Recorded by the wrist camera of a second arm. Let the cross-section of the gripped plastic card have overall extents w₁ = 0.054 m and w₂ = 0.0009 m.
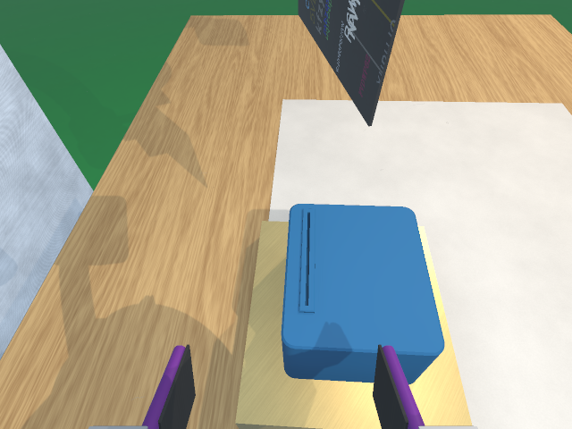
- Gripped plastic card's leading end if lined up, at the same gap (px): [316, 75]
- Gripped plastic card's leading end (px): [330, 63]
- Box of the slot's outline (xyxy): [305, 213, 310, 303]
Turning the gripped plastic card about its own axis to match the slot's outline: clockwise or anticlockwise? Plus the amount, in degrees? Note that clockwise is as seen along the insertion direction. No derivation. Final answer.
Clockwise, 23°
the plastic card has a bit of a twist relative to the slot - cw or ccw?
ccw
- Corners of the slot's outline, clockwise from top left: [307, 213], [310, 213], [308, 303], [305, 303]
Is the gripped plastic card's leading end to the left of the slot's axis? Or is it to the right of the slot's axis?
Right
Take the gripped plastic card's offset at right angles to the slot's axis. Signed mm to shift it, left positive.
3.9 mm
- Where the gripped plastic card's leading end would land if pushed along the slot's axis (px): [316, 242]
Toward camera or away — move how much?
7.2 mm toward the camera.
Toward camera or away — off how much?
7.2 mm away from the camera.
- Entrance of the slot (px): [308, 254]
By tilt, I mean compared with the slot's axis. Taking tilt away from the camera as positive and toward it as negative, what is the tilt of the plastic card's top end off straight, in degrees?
-11°
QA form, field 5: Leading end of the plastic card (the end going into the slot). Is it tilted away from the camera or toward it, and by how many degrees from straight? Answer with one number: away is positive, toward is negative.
11°
